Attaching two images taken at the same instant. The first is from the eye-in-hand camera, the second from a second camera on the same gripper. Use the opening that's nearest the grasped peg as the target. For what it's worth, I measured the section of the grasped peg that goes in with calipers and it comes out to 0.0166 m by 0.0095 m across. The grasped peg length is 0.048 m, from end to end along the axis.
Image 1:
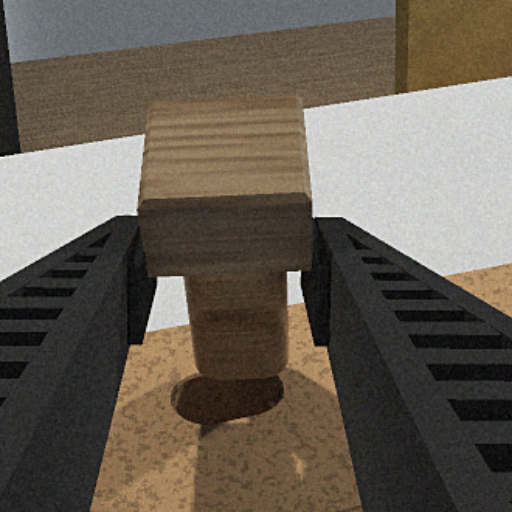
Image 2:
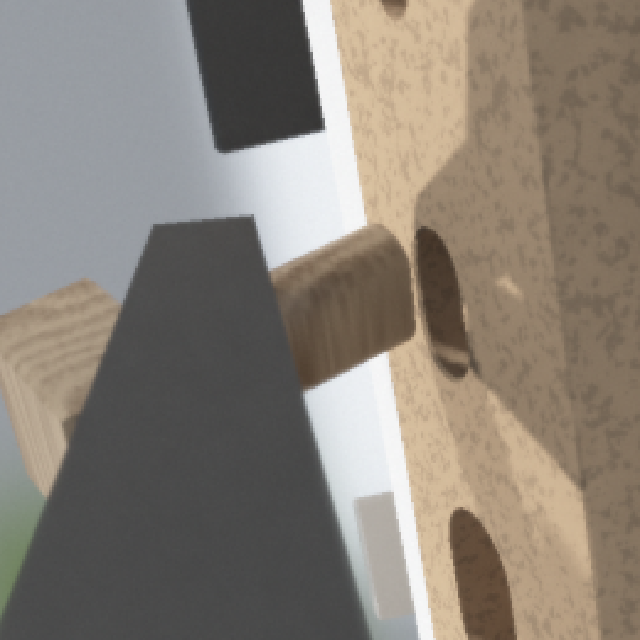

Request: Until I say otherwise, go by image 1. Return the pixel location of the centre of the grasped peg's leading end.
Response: (241, 356)
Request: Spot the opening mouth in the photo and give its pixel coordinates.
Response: (227, 393)
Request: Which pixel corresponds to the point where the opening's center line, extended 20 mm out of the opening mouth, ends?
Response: (228, 299)
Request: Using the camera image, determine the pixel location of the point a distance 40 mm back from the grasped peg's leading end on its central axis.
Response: (228, 187)
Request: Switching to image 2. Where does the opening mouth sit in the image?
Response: (439, 305)
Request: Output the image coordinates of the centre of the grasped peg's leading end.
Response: (389, 283)
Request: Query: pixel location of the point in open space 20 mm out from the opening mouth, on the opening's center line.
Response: (286, 347)
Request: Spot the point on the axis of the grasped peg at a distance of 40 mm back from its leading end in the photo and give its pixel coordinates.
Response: (107, 419)
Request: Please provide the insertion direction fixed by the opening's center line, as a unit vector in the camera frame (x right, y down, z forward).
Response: [0.96, -0.26, 0.13]
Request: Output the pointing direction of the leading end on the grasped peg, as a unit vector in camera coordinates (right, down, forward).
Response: [0.87, -0.41, 0.26]
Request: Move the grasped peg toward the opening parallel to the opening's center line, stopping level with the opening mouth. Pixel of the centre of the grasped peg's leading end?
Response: (424, 273)
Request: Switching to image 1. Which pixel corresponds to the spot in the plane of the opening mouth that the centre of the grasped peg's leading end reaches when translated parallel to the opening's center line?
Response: (241, 376)
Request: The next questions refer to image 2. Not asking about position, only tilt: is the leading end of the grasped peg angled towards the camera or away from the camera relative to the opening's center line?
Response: Away
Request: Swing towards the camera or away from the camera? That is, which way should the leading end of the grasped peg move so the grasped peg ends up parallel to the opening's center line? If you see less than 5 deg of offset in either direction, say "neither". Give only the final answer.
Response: Towards
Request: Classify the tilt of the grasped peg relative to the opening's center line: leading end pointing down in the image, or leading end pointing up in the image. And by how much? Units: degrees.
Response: Up, 9.9 deg
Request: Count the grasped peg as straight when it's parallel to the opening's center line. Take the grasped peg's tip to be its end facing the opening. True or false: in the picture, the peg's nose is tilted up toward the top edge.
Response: True
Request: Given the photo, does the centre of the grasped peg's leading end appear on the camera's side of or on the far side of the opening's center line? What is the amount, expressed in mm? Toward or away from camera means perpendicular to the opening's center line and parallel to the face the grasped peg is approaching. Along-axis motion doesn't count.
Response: Far side, 2 mm
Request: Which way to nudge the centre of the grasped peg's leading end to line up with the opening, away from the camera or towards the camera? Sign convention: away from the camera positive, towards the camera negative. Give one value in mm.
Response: -2
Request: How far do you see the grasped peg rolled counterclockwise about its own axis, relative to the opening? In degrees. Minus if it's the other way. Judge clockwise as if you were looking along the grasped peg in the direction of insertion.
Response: -17.1
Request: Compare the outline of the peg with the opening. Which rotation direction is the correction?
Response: Counterclockwise
